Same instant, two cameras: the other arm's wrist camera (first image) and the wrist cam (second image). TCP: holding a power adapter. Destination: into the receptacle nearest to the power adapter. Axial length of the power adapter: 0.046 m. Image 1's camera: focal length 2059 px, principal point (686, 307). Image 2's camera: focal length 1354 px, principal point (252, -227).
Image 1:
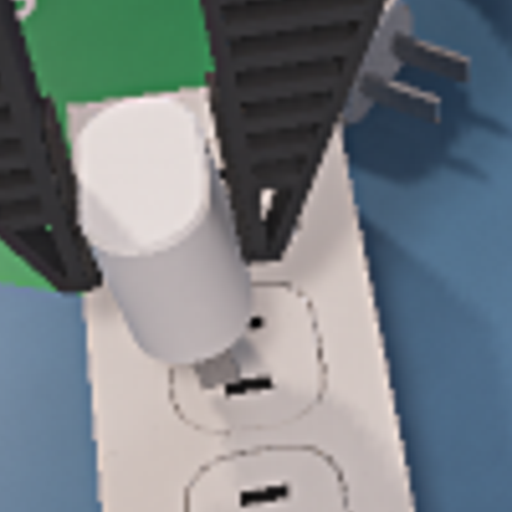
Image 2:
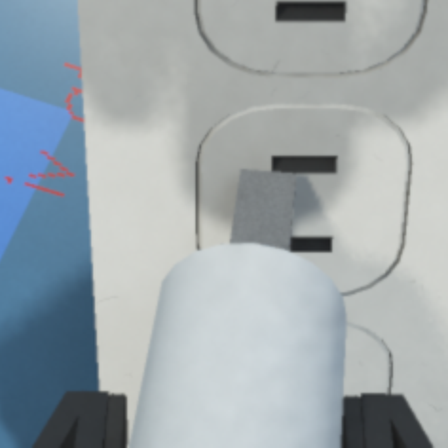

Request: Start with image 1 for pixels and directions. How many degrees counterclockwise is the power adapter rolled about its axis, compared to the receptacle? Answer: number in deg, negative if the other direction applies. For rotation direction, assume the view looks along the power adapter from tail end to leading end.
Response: 0

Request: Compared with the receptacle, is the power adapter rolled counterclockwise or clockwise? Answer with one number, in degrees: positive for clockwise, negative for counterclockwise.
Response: 0

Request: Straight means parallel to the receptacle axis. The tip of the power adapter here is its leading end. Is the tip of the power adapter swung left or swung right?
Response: It's swung right.

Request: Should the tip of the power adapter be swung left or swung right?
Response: It should be swung left.

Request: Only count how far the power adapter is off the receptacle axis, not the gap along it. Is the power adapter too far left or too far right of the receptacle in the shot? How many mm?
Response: Left, 4.1 mm
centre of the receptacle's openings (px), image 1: (244, 355)
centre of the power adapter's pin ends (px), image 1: (218, 353)
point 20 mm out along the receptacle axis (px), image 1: (229, 277)
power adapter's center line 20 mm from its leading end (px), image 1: (186, 278)
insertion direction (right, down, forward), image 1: [-0.05, 0.63, 0.78]
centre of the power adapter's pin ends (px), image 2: (267, 214)
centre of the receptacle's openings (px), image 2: (302, 205)
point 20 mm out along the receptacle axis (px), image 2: (312, 350)
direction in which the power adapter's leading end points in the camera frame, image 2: [0.10, -0.47, 0.88]
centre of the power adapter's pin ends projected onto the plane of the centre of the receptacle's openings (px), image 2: (267, 204)
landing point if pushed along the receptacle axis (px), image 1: (219, 358)
